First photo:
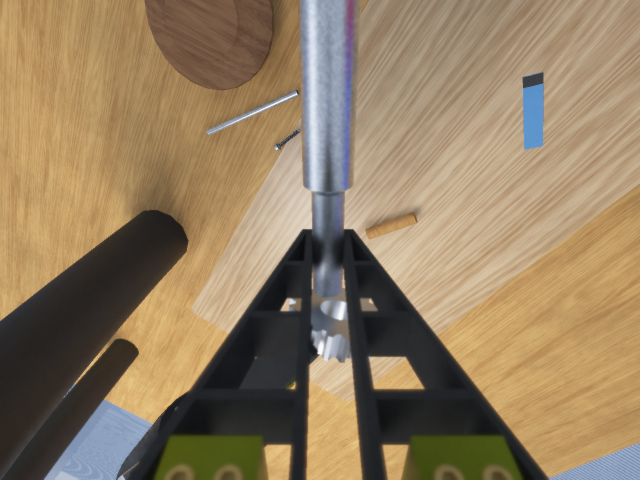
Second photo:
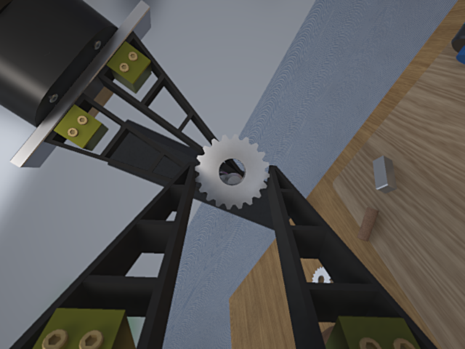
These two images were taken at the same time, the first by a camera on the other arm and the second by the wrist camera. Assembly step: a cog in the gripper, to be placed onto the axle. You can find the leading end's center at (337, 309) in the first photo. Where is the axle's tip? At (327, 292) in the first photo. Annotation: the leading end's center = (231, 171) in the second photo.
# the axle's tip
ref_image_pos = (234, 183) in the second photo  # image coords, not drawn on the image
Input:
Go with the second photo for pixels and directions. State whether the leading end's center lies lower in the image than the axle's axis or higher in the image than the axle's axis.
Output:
higher

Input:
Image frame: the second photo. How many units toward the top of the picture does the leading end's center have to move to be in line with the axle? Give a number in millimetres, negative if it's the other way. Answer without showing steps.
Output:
-6.5

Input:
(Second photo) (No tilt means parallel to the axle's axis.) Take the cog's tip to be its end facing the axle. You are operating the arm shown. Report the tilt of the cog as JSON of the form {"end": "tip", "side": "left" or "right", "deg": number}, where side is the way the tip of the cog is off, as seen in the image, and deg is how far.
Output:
{"end": "tip", "side": "right", "deg": 10.5}

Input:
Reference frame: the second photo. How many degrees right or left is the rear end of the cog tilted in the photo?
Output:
10.5° left.

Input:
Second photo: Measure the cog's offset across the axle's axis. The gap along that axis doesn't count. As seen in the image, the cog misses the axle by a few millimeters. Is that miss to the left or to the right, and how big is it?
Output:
To the left, 2.6 mm

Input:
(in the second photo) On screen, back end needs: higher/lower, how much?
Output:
Higher, 5.1°
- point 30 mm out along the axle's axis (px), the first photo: (327, 348)
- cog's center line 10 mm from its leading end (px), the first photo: (333, 330)
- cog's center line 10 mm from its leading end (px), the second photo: (232, 172)
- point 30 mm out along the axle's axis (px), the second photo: (248, 182)
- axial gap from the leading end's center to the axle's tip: 4.1 mm
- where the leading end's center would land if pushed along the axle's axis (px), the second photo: (230, 171)
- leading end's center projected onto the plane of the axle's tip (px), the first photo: (338, 300)

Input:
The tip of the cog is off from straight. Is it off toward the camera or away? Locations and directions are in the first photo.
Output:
away

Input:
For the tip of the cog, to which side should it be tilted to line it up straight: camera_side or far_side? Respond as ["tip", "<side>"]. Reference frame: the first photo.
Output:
["tip", "camera_side"]
